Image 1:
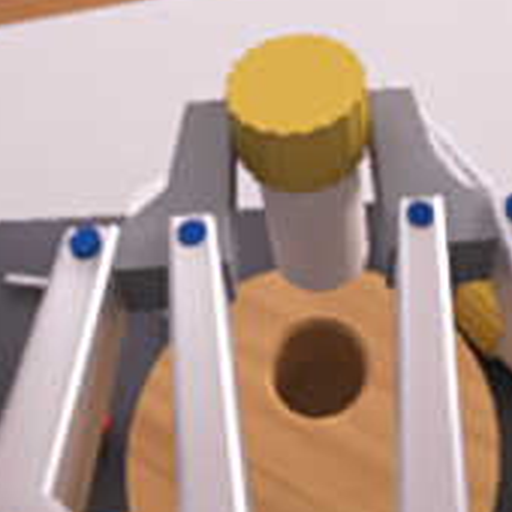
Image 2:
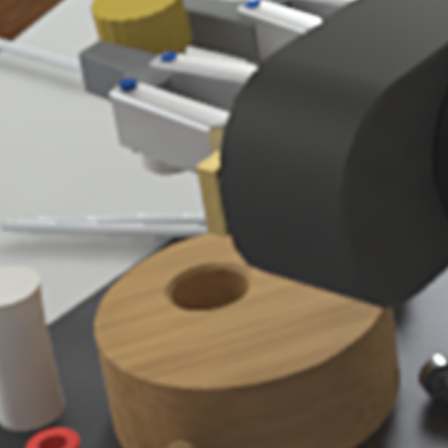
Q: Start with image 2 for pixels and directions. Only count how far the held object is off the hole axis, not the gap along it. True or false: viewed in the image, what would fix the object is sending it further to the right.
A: True
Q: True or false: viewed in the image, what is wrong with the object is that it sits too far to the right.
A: False
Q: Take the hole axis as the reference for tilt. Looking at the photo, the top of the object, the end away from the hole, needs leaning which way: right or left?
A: right
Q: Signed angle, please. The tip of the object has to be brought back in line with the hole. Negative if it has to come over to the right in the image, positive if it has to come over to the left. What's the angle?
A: 3.7°
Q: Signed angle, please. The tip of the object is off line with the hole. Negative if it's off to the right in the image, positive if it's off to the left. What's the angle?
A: -3.7°
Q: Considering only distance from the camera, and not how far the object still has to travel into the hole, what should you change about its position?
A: Move it closer to the camera
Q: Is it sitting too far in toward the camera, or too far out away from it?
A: Too far out away from it
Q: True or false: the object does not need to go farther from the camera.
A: True
